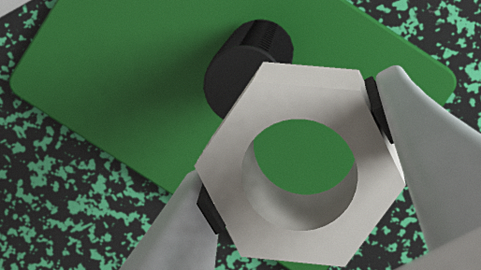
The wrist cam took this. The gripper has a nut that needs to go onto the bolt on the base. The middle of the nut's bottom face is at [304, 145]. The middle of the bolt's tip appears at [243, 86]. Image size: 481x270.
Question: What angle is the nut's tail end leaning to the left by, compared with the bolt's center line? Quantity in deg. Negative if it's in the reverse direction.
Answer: +2
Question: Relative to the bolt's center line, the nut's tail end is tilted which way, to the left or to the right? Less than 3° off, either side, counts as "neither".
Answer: neither
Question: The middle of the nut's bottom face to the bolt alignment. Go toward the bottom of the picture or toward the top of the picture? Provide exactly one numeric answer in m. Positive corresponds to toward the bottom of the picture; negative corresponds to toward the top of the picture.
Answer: -0.006
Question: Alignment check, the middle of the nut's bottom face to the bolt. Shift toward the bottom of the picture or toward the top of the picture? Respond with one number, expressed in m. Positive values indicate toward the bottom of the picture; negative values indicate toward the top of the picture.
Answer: -0.006
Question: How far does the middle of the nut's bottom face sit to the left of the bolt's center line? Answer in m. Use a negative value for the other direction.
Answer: -0.018
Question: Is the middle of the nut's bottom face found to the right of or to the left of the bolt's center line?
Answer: Right
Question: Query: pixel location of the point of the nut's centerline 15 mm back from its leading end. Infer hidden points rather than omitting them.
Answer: [300, 166]
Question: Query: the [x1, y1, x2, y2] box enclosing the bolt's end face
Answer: [205, 48, 282, 124]
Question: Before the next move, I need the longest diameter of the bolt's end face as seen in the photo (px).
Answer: 77 px
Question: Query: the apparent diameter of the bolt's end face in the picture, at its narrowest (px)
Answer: 75 px
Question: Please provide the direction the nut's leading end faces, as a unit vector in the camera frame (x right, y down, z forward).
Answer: [0.07, -0.14, 0.99]
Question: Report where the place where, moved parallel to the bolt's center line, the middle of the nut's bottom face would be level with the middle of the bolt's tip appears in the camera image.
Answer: [308, 109]
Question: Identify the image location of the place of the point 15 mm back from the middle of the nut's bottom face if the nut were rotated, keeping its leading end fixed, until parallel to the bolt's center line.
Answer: [303, 166]
